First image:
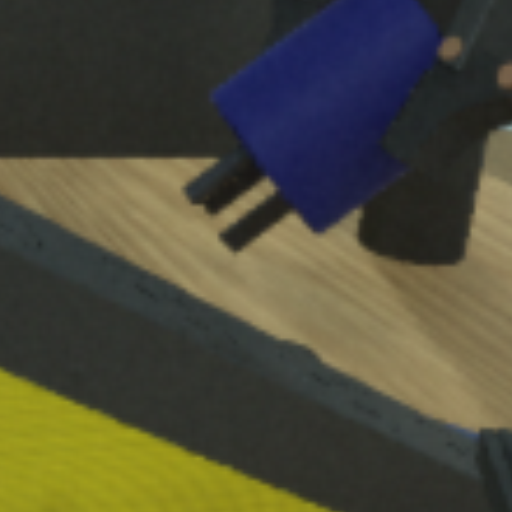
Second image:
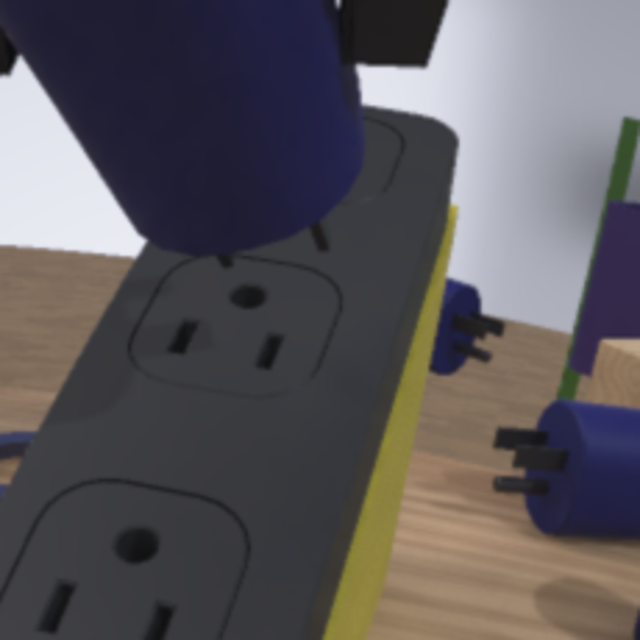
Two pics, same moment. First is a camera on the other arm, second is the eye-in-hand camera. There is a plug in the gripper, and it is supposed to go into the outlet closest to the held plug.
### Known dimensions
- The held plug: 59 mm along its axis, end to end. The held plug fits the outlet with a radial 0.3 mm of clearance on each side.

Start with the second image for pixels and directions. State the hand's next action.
Tilt the plug's tail end 15° right and 14° farther from the camera, pivoting on its leading end. Roll it 15° clockwise, as seen from its tail end. Move the plug 5.5 mm left and 0.5 mm closer to the camera. Then slide it straight in.
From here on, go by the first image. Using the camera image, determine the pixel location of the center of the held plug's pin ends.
(202, 213)
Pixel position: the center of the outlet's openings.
(170, 303)
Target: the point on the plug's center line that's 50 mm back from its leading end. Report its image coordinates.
(397, 68)
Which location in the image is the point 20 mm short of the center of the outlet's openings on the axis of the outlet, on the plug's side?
(221, 221)
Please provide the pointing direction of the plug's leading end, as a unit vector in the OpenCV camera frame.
[-0.80, 0.59, 0.15]
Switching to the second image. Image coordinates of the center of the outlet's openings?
(237, 320)
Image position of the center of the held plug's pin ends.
(275, 213)
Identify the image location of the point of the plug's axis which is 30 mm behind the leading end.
(206, 56)
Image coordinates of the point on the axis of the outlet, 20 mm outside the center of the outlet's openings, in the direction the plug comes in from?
(233, 210)
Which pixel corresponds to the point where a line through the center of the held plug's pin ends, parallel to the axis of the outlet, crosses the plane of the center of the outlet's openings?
(275, 316)
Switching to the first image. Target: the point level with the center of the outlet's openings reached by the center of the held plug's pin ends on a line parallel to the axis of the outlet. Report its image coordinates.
(154, 290)
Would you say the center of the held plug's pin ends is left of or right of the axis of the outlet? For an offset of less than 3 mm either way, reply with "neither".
Left
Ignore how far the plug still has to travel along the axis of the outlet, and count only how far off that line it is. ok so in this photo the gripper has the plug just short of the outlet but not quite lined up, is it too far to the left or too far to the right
too far to the left
